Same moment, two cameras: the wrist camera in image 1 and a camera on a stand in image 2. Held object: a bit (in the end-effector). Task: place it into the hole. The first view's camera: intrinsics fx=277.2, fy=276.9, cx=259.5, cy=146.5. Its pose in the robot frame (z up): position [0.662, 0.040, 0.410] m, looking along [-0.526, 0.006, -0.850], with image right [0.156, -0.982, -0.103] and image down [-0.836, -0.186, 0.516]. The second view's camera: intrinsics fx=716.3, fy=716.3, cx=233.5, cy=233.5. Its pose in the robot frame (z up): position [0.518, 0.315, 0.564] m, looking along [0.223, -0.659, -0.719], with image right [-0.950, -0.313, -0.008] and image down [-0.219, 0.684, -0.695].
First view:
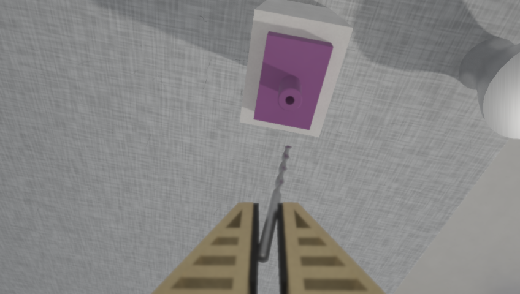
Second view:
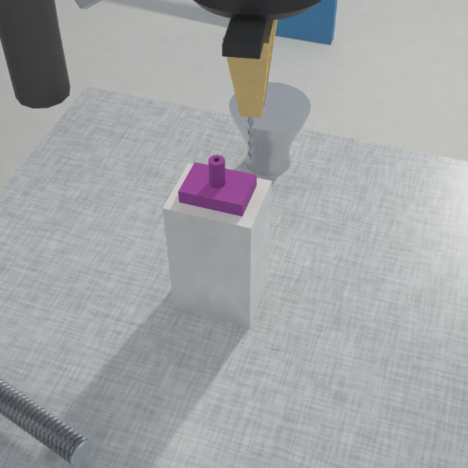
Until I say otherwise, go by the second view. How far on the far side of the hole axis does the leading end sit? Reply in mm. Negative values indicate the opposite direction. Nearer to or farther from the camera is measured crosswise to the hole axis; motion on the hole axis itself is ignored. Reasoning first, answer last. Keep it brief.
The second view: leading end at [250, 158], hole at [216, 159]
The first view: leading end at [288, 147], hole at [289, 100]
Let g be the gap along the axis, d the offset away from the second view's camera, and s the offset to the right in the second view
s ≈ 18.5 mm
In the second view it looks 0.2 mm out along the axis: 0.77 g + 0.64 d - 0.02 s = 0.2
In the first view it looks -0.1 mm across the axis (right is positive): 0.99 d + 0.14 s = -0.1
Solving: g = 3.0 mm, d = -2.7 mm
=> -2.7
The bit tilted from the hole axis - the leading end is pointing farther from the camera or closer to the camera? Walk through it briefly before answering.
If it were straight, the bit would be seen about 50° from end-on
It's seen about 44° from end-on
Its tail end leans 50 - 44 = 6° closer to the camera, so its leading end points farther from the camera
=> farther
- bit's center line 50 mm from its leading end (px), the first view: [264, 248]
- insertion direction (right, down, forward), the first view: [0.10, -0.52, 0.85]
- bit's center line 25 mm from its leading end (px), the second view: [250, 124]
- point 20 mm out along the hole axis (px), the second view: [215, 130]
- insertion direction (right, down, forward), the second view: [0.01, 0.70, 0.72]
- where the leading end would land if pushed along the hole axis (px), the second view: [250, 162]
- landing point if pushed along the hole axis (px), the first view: [288, 143]
